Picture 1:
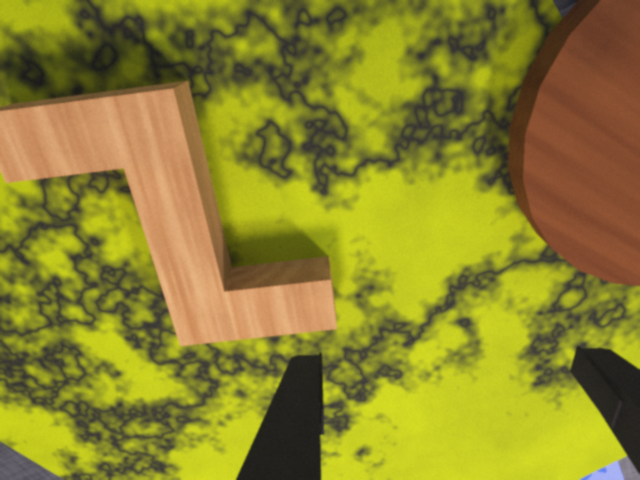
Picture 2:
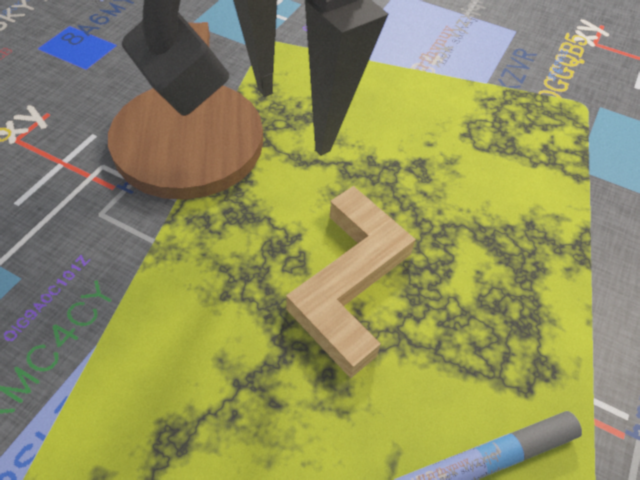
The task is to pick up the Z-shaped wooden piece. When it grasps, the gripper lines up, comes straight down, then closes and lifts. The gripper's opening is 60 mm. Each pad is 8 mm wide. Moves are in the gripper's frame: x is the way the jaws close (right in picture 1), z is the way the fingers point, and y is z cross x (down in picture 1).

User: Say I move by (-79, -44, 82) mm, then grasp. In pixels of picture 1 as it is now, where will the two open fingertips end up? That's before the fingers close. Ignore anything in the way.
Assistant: (94, 117) and (263, 114)

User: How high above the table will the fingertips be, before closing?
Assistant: 4 mm

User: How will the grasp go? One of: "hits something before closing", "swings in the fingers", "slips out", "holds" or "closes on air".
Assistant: hits something before closing

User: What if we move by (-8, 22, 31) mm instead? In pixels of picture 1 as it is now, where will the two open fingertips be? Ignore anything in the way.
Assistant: (297, 352) and (485, 348)

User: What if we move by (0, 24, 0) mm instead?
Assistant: (323, 437) and (552, 431)
